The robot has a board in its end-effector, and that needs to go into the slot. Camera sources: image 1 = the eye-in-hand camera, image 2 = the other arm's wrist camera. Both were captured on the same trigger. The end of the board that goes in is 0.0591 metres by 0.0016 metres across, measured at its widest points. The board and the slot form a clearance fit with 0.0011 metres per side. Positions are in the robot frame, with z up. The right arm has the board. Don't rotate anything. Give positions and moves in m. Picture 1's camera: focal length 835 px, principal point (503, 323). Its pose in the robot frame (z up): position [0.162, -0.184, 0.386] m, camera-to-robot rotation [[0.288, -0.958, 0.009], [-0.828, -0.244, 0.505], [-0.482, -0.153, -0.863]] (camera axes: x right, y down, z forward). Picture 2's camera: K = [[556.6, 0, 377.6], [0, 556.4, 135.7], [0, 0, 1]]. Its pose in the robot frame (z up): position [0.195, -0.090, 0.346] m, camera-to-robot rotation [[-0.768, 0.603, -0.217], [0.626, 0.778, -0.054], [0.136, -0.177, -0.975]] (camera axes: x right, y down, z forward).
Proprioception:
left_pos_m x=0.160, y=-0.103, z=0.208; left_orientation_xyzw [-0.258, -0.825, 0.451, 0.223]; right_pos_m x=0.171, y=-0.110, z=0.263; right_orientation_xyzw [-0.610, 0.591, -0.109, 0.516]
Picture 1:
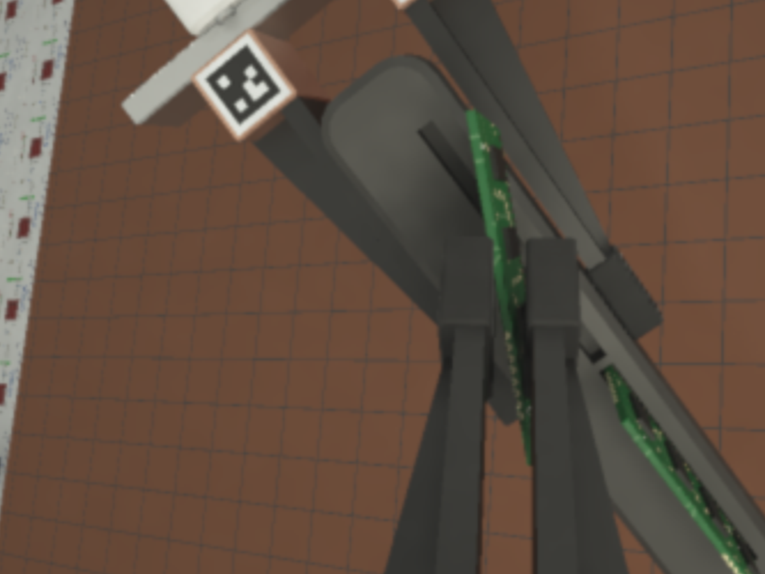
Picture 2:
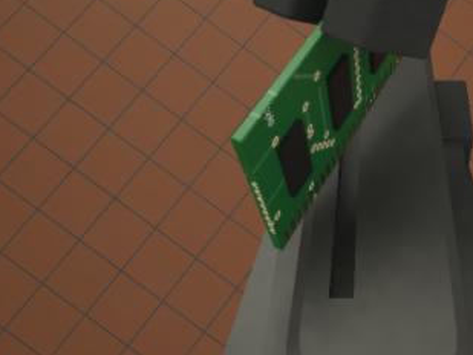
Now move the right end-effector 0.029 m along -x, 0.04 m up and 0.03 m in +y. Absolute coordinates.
x=0.142, y=-0.080, z=0.303
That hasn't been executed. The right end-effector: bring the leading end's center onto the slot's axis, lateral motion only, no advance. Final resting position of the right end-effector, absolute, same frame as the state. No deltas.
x=0.175, y=-0.109, z=0.265
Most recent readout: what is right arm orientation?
[-0.610, 0.591, -0.109, 0.516]
